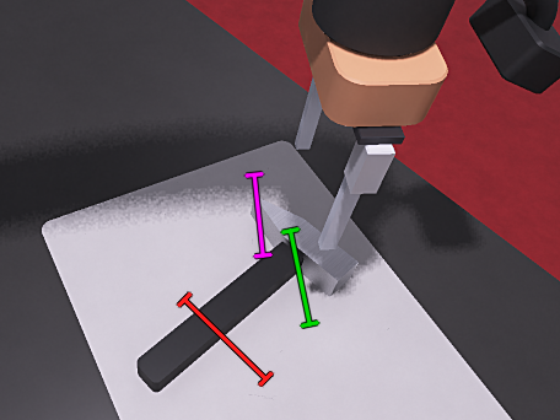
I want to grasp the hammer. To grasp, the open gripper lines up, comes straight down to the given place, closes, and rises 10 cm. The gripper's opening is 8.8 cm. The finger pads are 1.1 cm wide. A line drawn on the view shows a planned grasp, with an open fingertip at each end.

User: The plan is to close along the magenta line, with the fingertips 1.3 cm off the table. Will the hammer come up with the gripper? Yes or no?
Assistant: No
